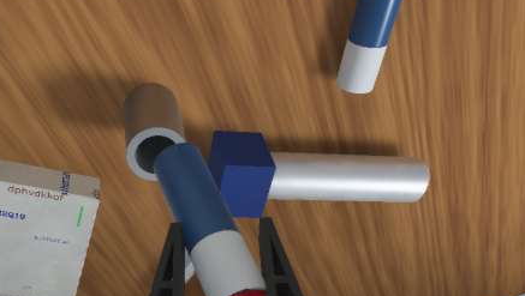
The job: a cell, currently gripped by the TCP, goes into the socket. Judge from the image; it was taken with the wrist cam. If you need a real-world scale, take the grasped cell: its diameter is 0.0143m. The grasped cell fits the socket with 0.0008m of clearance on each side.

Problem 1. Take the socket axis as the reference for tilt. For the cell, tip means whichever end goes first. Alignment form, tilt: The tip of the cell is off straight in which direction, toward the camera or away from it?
The tip is off straight by 12° toward the camera.
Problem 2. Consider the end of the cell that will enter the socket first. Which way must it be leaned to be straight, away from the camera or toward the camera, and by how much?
Away from the camera, 12°
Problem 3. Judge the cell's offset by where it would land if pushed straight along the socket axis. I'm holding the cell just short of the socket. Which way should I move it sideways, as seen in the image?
Left.
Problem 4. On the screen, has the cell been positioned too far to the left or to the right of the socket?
It has been positioned too far to the right.
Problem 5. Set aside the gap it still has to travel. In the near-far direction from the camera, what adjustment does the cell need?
Move it farther from the camera.
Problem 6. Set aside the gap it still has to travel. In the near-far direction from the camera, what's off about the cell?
It's too near the camera.
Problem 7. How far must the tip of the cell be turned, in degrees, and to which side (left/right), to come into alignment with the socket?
11 degrees, right
